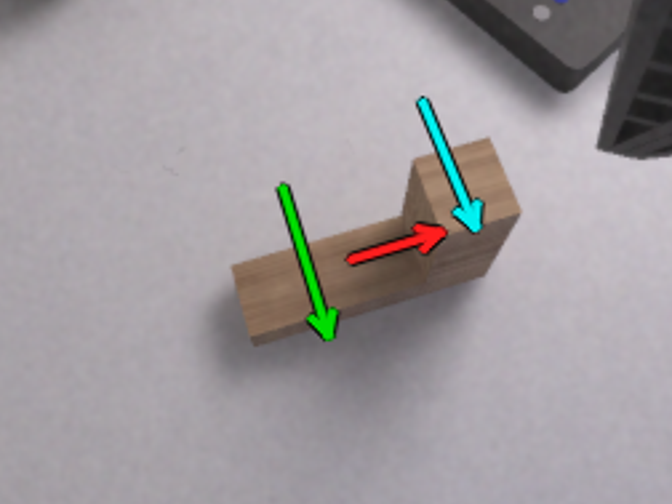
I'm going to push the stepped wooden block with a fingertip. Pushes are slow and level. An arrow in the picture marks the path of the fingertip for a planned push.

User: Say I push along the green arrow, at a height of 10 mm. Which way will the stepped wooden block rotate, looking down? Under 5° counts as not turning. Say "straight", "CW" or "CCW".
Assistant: CCW
